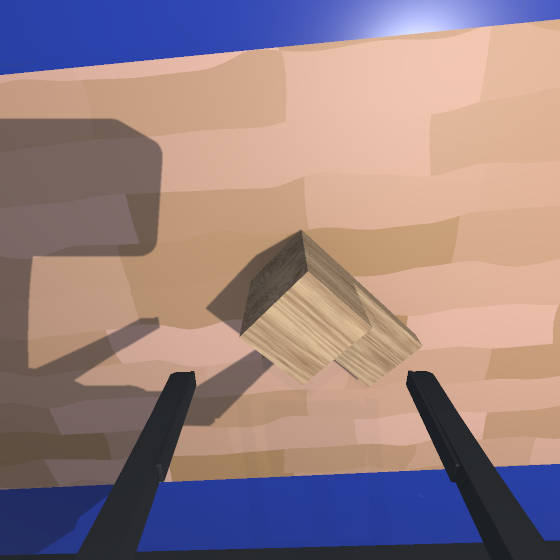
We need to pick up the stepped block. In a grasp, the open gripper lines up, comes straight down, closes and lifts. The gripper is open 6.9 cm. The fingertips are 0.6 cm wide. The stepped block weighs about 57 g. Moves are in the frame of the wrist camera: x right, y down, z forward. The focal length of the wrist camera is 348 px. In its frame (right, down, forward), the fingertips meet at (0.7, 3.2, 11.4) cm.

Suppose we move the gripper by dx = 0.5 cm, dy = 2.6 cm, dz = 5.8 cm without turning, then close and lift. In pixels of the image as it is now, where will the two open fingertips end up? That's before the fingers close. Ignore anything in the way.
(233, 397) and (373, 397)

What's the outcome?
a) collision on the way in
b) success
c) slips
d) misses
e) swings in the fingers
d

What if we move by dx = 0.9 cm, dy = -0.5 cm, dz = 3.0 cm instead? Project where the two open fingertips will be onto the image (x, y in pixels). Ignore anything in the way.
(234, 344) and (401, 343)

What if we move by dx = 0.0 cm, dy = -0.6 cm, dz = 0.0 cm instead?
(195, 359) and (406, 358)
